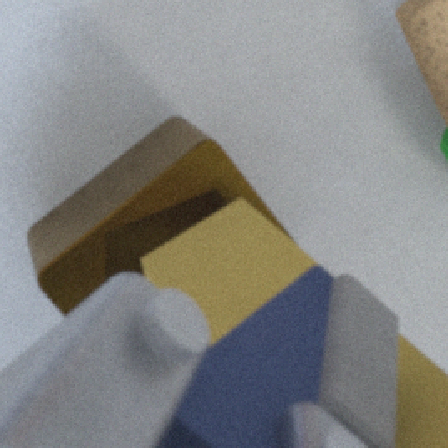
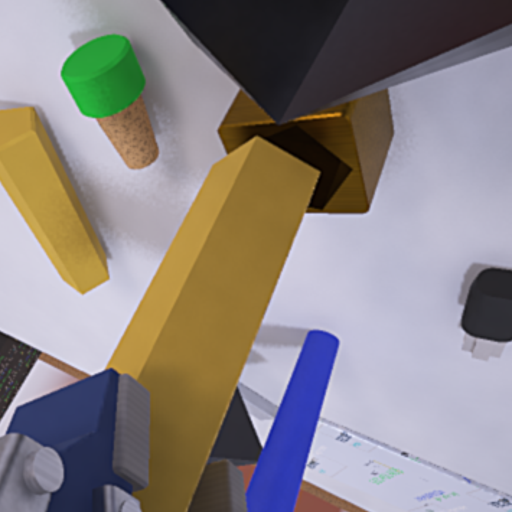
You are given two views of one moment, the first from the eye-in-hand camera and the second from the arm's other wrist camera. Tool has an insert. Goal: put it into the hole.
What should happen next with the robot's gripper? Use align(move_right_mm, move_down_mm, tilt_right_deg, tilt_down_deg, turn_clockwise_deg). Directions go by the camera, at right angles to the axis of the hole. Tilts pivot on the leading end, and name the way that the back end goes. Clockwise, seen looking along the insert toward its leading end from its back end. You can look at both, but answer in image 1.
align(-4.8, -0.2, 0, 0, 10)
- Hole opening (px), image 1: (187, 282)
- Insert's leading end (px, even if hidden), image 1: (227, 290)
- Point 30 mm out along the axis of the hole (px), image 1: (230, 344)
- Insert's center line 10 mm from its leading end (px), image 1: (242, 309)
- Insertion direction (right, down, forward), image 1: [-0.35, -0.04, 0.94]
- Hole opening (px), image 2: (292, 171)
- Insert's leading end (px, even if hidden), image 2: (267, 177)
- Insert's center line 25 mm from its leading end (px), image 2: (231, 258)
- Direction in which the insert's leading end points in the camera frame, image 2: [0.42, -0.80, 0.43]
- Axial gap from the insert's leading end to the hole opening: 5.2 mm
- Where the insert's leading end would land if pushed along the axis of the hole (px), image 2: (274, 162)
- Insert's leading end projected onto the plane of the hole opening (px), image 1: (220, 281)
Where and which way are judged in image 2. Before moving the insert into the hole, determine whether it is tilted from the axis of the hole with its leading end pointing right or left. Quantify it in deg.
0°
